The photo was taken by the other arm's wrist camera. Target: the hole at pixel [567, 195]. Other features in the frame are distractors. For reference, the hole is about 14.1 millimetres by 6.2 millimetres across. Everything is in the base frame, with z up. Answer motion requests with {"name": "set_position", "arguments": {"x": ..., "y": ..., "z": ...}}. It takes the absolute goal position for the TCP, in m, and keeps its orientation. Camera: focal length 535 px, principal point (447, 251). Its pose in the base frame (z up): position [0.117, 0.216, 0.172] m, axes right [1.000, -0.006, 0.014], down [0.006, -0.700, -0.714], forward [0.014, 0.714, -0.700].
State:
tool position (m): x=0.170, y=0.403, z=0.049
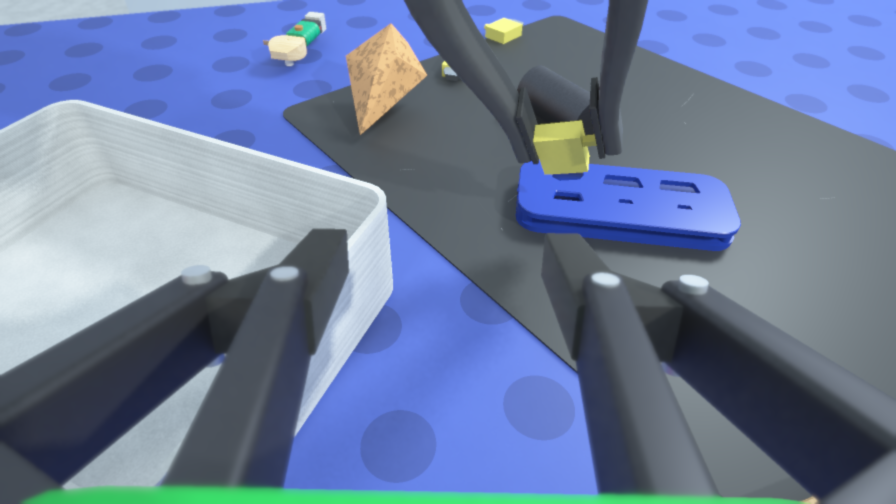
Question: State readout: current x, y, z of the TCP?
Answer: x=0.170, y=0.403, z=0.049

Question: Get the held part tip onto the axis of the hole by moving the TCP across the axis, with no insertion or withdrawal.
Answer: {"name": "set_position", "arguments": {"x": 0.174, "y": 0.415, "z": 0.049}}

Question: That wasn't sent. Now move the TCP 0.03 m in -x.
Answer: {"name": "set_position", "arguments": {"x": 0.140, "y": 0.403, "z": 0.049}}
